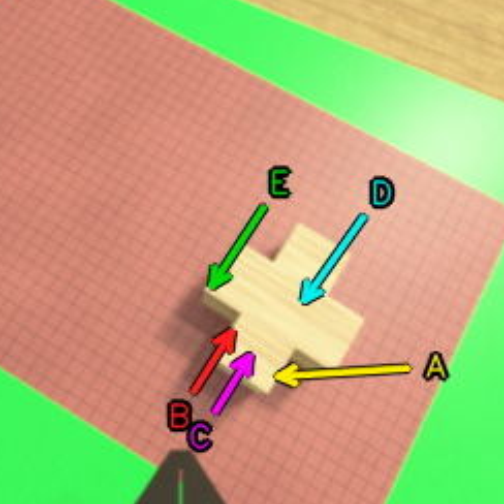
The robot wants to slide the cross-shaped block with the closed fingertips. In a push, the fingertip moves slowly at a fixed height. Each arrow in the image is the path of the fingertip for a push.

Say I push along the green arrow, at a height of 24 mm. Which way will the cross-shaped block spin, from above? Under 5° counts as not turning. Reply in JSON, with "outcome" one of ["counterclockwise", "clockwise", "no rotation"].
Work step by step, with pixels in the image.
The push goes from (263, 207) to (212, 285).
In the image, it goes mostly down.
The center of mass is at (276, 309). Projected to the push's height, it's at (280, 307).
The push's line passes left of the center of mass.
Pushing down, left of the center of mass, turns it counterclockwise.
Answer: {"outcome": "counterclockwise"}
